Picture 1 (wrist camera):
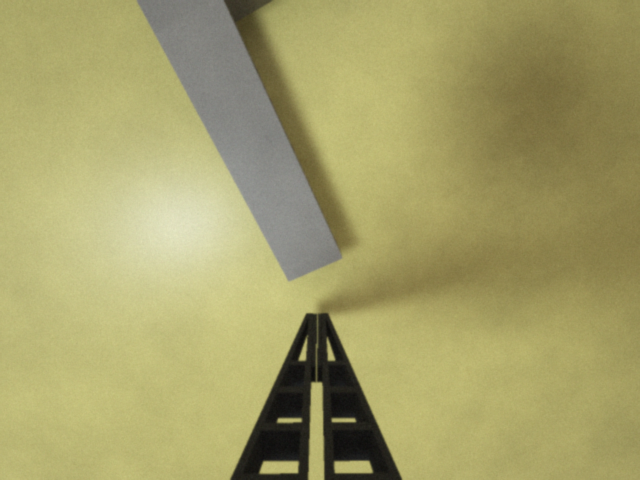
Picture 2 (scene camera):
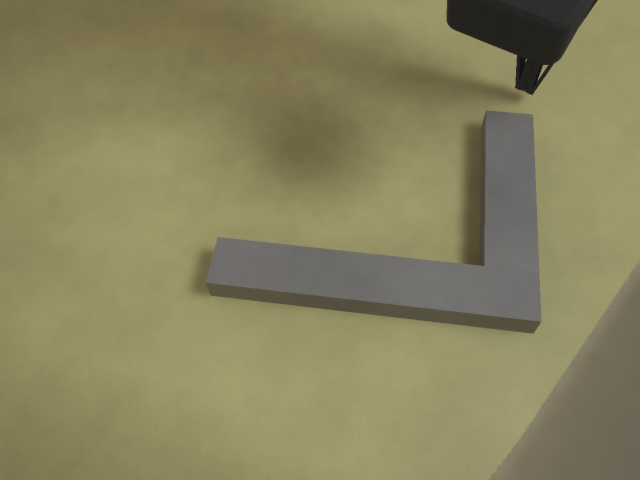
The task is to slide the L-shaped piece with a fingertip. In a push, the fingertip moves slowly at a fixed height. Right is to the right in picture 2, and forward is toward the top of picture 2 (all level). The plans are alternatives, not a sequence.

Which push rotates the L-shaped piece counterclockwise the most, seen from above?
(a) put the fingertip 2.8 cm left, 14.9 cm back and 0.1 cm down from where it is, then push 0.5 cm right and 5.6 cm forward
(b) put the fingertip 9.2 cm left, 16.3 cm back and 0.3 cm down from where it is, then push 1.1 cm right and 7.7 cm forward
(a)
